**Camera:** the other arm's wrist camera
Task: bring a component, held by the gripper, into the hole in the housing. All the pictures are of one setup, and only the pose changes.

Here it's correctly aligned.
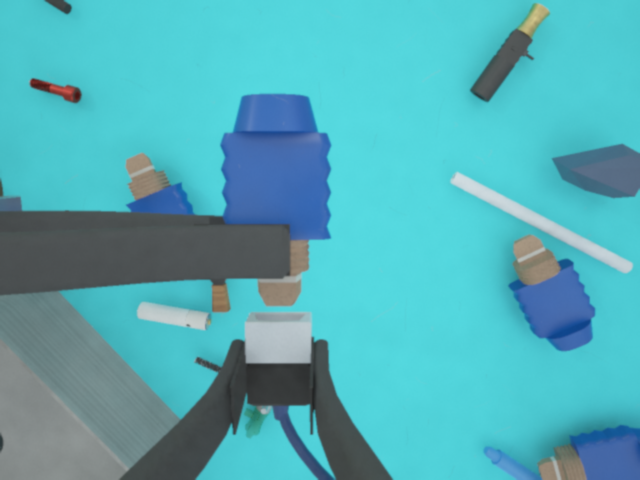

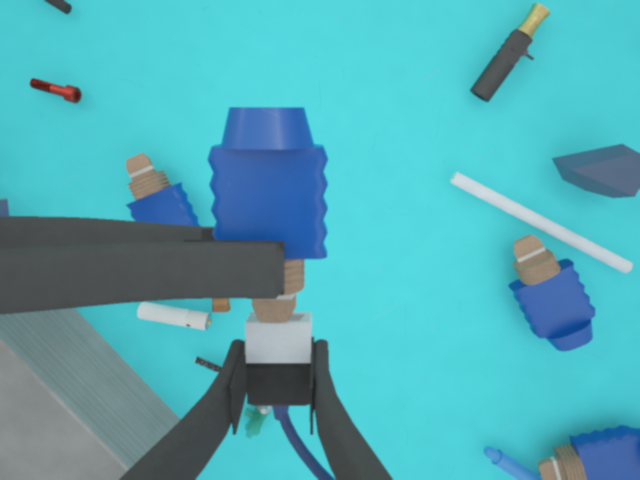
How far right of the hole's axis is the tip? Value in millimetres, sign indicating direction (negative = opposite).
-1.8

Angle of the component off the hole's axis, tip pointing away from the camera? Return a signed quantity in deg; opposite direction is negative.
7.5

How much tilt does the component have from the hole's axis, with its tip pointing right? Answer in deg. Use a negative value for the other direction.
0.6

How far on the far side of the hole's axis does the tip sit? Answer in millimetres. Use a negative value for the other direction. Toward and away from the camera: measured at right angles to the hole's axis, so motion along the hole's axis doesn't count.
-4.3
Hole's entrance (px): (279, 316)
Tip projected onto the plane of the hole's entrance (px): (273, 321)
